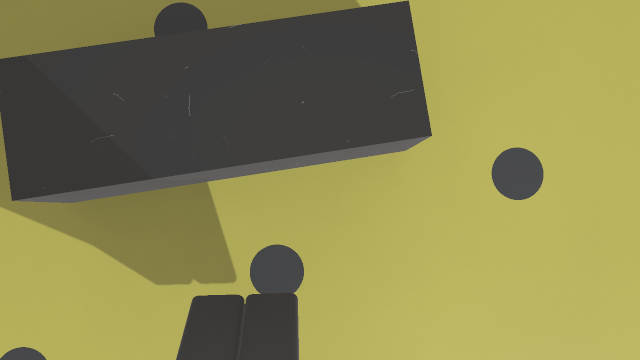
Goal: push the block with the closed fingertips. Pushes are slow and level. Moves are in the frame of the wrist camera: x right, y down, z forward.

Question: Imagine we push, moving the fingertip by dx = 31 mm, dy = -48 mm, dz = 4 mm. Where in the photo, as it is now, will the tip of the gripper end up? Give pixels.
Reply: [412, 86]

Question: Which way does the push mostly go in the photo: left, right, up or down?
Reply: up

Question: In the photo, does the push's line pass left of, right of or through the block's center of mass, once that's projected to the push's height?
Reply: Right of it

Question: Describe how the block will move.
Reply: It slides, and turns counterclockwise by about 20° (seen from above).

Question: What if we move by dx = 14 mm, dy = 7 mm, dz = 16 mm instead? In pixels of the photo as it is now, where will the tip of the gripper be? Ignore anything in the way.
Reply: [320, 346]

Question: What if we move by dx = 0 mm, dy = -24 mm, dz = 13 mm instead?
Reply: [256, 208]
